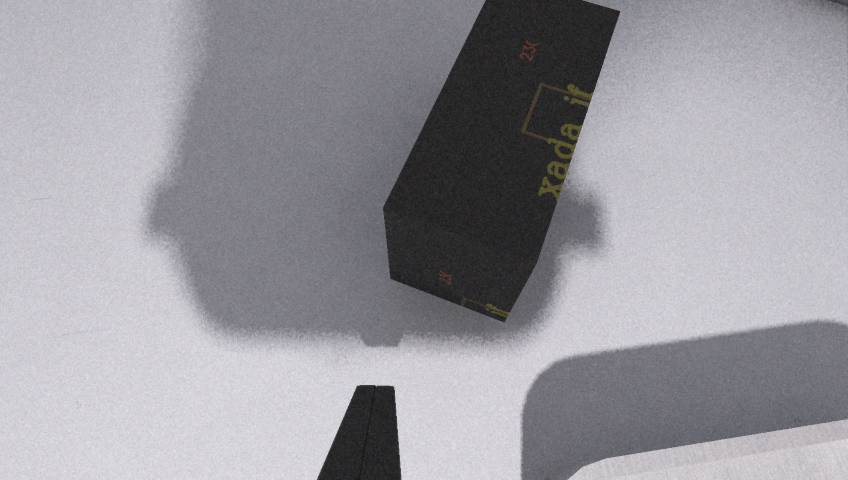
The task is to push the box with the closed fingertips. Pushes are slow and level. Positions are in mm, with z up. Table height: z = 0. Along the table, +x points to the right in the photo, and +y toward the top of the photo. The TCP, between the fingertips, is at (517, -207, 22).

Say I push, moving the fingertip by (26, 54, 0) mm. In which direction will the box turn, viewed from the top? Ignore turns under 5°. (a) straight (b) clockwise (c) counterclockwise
a

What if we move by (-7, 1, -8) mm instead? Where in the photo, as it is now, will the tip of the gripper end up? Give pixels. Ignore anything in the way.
(351, 396)

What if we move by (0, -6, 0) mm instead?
(375, 422)
